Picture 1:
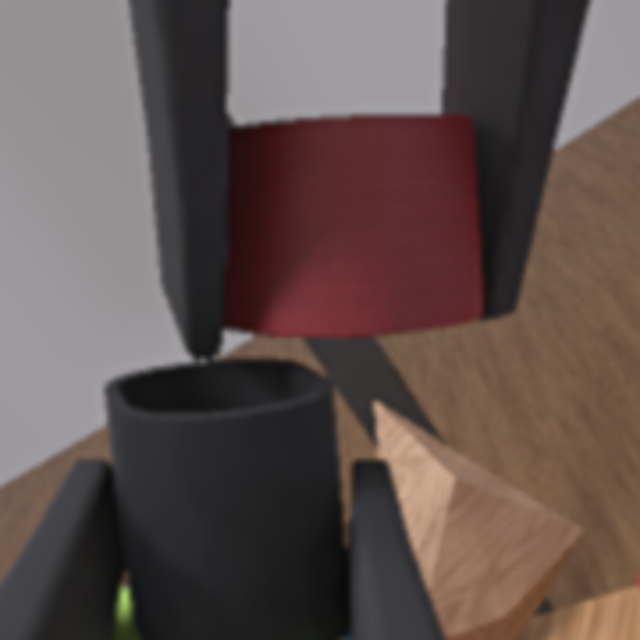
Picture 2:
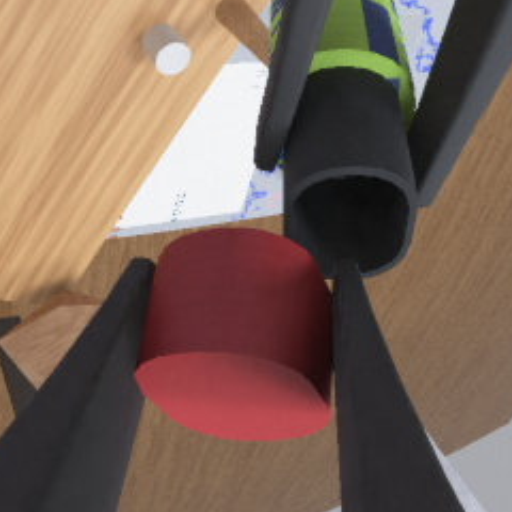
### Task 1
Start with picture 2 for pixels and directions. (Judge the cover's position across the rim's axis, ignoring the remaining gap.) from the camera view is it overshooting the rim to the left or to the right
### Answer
to the left
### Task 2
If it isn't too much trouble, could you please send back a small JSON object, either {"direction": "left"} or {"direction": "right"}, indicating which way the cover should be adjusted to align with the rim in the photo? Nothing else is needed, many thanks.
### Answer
{"direction": "right"}
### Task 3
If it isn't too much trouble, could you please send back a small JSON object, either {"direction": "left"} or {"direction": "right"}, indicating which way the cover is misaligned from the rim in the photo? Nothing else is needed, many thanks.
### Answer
{"direction": "left"}
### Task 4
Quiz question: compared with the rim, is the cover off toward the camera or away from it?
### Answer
Away from it
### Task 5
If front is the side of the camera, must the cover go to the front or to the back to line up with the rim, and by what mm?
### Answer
To the front, 11.7 mm.
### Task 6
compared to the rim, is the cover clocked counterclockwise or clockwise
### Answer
counterclockwise
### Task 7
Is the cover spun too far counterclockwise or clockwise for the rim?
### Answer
Counterclockwise
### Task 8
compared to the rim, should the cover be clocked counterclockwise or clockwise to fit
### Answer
clockwise
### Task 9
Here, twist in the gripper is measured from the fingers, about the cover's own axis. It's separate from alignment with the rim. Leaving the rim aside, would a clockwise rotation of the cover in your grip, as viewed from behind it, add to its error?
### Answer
No
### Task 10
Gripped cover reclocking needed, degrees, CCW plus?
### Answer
-18.0°
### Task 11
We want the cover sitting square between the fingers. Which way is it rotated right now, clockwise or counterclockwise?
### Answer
Right now it's rotated counterclockwise, by 18.0°.
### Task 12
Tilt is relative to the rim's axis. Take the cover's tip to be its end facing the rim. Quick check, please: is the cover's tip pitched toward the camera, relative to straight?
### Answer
Yes
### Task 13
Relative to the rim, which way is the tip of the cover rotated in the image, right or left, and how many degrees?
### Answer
Right, 2.7 degrees
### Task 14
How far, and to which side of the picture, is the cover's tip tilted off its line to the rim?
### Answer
2.7° to the right
